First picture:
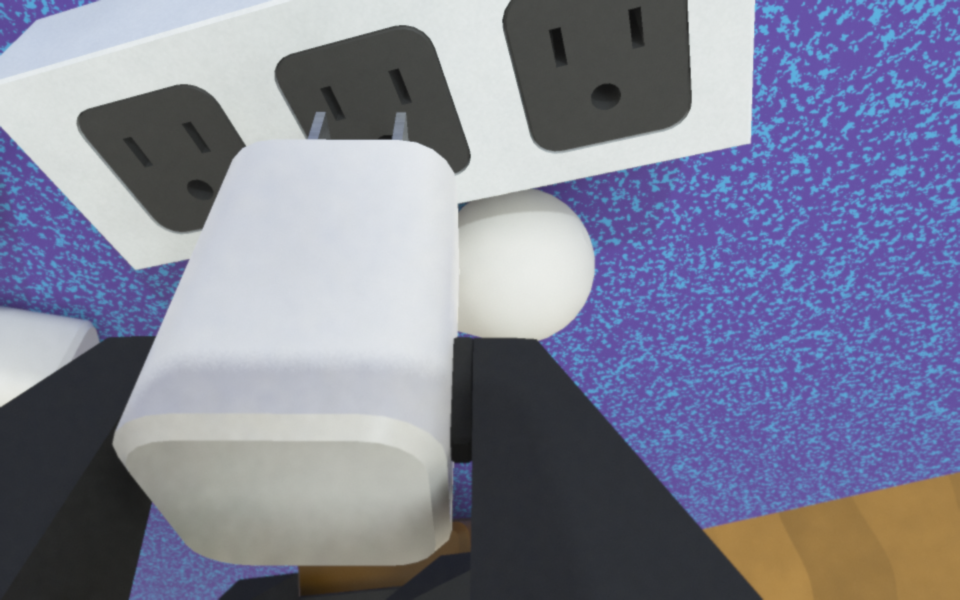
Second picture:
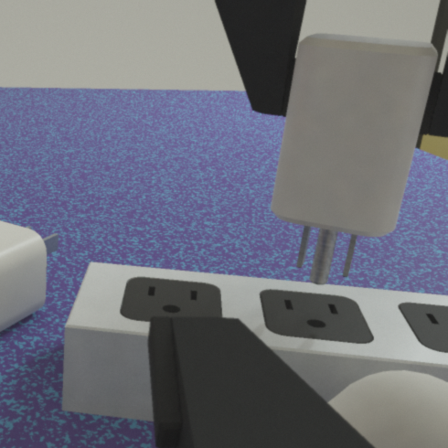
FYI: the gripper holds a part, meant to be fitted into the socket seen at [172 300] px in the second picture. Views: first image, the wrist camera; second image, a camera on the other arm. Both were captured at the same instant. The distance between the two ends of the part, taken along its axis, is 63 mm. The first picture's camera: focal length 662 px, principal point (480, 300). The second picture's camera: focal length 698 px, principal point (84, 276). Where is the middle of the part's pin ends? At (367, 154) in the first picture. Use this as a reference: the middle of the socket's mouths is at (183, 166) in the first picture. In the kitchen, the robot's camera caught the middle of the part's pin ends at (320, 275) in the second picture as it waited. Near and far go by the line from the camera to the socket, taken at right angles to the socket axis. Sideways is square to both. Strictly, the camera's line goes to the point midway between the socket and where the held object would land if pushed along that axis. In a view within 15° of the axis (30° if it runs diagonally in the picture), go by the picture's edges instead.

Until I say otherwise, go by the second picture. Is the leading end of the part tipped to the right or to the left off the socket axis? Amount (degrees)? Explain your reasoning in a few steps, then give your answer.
Leading end at (320, 275)
50 mm back along its center line: (358, 93)
If it were straight, that would be at (355, 93)
The difference has a component of 3.8 px to the right
At about 4.16 px/mm, that's 3.8 / 4.16 = 0.9 mm
Its tail end leans asin(0.9 / 50) = 1° that way, so its leading end points to the left
Answer: Left, 1°
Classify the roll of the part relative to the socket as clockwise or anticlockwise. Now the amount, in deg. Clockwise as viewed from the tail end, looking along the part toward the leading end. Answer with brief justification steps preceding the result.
Across its leading end, its midline runs from (294, 269) to (346, 280)
Matched to the socket, that would run from (294, 272) to (346, 278)
So it's rolled about 16° clockwise
Answer: Clockwise, 16°
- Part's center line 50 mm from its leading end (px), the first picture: (317, 405)
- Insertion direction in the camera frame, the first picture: [0.02, -0.74, 0.67]
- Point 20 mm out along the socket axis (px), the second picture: (178, 236)
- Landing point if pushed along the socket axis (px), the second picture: (313, 312)
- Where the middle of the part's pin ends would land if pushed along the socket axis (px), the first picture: (376, 115)
